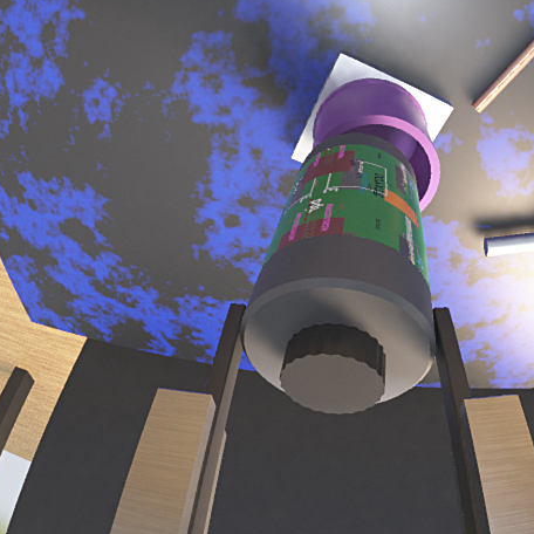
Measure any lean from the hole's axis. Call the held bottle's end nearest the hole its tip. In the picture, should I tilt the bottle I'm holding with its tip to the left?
Yes

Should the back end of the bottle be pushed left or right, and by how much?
Right, 3°

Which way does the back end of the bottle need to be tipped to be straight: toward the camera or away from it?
The back end needs to be tipped away from the camera.

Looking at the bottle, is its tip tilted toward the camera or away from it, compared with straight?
away

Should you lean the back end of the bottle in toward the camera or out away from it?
away

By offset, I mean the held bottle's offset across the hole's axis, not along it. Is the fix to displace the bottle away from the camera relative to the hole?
Yes

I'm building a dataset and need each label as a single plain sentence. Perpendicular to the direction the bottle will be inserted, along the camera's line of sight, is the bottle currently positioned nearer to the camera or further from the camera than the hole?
It is positioned nearer to the camera.

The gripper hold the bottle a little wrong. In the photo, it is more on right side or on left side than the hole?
Left side

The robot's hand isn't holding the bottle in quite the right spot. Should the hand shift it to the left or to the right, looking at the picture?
It should shift it to the right.
